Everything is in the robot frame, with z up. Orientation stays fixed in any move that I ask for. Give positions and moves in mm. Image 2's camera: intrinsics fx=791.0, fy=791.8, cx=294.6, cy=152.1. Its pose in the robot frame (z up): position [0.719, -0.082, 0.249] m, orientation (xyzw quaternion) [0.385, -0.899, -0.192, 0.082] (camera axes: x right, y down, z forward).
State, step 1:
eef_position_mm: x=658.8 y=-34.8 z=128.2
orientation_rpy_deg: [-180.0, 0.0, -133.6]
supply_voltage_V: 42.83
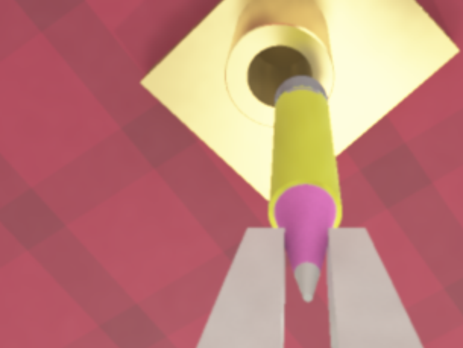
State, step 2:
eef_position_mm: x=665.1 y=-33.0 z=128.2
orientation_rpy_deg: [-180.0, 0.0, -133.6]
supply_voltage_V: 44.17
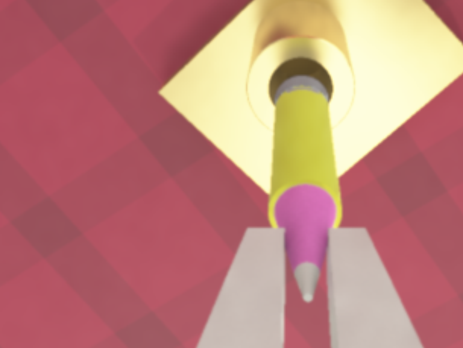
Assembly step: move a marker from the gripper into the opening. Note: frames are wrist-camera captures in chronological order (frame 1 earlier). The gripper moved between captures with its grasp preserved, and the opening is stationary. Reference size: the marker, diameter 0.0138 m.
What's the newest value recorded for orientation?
[-180.0, 0.0, -133.6]

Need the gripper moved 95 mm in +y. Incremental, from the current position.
x=0.0 y=95.0 z=0.0

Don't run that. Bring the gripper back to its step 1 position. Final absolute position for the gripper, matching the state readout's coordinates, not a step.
x=658.8 y=-34.8 z=128.2

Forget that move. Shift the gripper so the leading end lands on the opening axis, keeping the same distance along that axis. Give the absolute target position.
x=664.9 y=-32.7 z=128.2
